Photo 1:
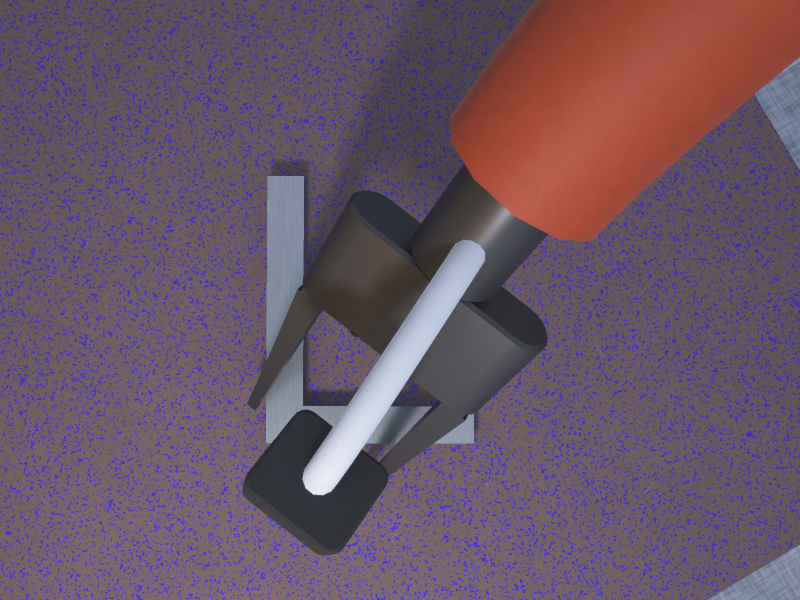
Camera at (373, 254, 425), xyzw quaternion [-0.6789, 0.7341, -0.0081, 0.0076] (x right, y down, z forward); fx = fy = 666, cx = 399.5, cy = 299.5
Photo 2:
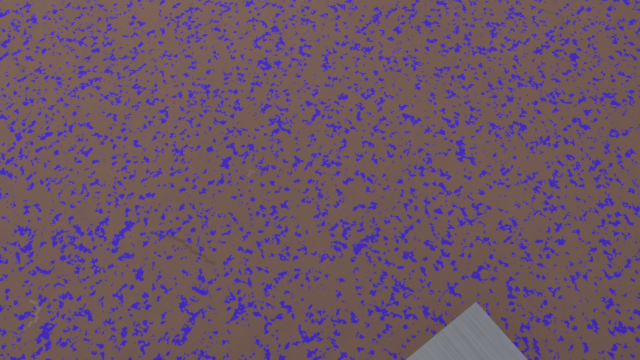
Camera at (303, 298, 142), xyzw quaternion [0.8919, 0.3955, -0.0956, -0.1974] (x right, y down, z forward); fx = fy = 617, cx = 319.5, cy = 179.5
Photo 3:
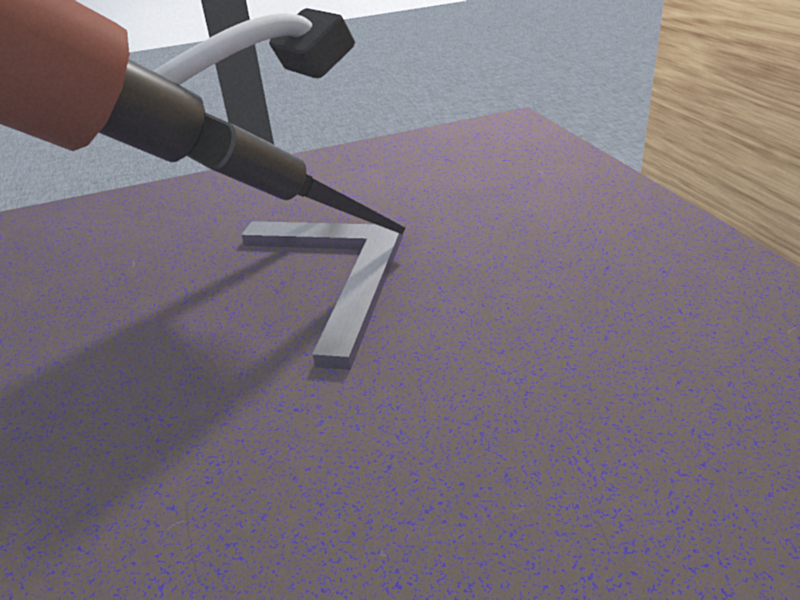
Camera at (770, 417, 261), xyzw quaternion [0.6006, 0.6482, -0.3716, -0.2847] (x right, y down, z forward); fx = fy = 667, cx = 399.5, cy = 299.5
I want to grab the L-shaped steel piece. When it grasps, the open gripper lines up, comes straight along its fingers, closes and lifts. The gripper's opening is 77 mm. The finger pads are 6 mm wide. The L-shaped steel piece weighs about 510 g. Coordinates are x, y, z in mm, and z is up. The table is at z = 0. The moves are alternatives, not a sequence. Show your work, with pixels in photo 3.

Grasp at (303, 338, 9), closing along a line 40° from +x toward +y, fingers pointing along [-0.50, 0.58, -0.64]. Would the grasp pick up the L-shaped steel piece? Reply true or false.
Open fingertips: (369, 213) and (422, 247)
Their height above the table: 9 mm
Way in: clear.
The fingers overlap it by 6 mm from their tips.
They meet a corner or a slope.
That's too steep for friction to hold.
Answer: false

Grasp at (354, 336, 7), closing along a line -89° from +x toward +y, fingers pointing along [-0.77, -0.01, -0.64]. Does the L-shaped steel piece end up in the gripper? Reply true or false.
Open fingertips: (333, 265) and (436, 263)
Their height above the table: 7 mm
Way in: clear.
The fingers overlap it by 9 mm from their tips.
Width at the pads: 23 mm
Once gripped, the pads press on it head-on.
Weight: about 510 g
Center of mass: (340, 265)
The pads can hold that.
Answer: true
